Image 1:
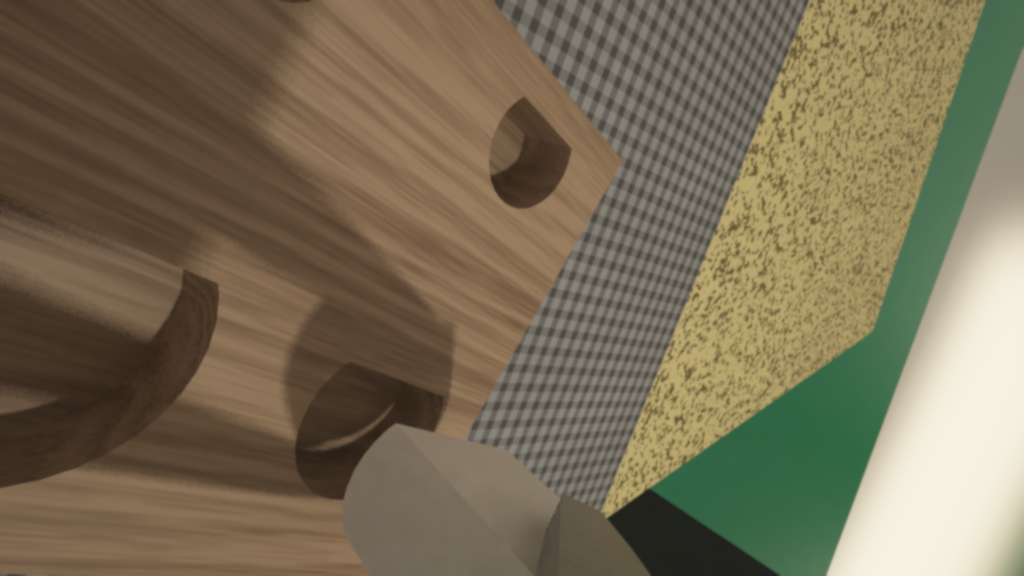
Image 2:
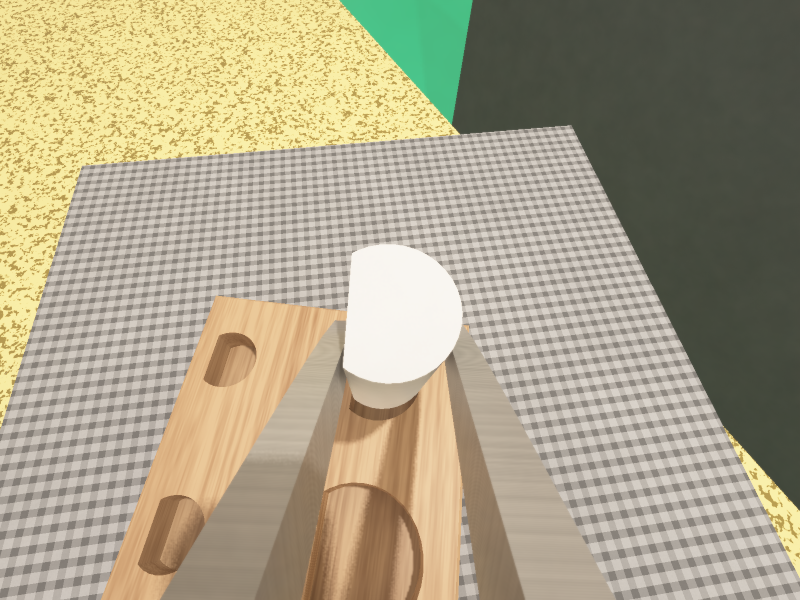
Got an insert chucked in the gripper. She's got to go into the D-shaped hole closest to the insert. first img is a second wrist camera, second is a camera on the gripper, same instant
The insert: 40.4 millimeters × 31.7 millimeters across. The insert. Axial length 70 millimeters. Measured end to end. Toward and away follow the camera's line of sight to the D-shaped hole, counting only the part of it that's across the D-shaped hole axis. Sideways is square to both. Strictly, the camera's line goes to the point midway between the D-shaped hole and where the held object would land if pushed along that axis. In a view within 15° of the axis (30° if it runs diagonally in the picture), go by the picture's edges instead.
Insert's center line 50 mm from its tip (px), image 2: (386, 329)
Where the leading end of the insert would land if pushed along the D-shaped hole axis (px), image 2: (383, 377)
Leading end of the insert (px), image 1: (430, 483)
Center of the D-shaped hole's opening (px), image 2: (378, 377)
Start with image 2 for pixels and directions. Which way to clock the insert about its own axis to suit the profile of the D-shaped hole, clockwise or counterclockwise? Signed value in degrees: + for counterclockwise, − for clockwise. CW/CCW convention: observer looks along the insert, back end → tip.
-5
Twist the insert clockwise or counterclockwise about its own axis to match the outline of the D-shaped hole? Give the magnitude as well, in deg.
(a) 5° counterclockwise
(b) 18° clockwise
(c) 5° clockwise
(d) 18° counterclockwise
c
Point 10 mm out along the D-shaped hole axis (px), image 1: (399, 444)
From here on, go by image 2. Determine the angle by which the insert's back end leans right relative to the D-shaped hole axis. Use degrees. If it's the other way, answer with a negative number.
2
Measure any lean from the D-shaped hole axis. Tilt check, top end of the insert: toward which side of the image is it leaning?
Right
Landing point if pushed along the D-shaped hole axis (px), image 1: (372, 431)
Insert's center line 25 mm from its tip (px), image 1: (494, 557)
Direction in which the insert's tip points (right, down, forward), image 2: [-0.05, 0.34, 0.94]
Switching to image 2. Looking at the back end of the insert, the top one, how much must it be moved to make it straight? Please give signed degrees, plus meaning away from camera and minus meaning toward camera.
+8°
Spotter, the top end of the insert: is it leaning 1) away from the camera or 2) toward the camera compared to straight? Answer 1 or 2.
2
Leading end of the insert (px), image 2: (382, 361)
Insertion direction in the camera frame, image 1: [-0.69, -0.35, 0.64]
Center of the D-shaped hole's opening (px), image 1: (375, 423)
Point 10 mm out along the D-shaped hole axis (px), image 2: (378, 371)
